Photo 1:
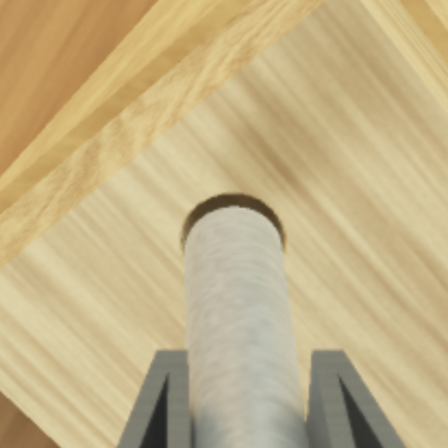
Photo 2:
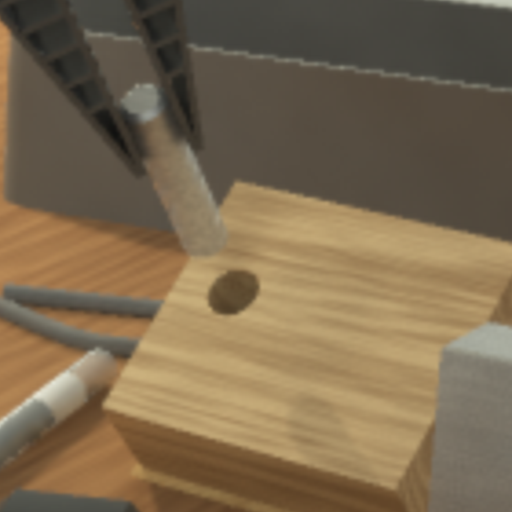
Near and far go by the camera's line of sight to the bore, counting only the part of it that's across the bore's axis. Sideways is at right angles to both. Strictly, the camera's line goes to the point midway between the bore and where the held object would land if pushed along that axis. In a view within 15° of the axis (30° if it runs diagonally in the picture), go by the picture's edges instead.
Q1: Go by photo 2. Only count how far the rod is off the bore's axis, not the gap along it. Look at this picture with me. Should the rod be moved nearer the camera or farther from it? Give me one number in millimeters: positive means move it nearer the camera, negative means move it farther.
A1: +5 mm

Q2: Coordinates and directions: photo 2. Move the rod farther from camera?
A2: No

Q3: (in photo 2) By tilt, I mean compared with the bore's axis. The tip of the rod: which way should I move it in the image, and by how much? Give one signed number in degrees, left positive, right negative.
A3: -4°

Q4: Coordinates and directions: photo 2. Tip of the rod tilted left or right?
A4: Left

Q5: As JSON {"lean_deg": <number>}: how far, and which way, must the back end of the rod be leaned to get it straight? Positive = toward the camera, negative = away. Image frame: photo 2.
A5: {"lean_deg": -2}

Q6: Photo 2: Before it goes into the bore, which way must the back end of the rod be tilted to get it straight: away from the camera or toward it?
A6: The back end must be tilted 2° away from the camera.
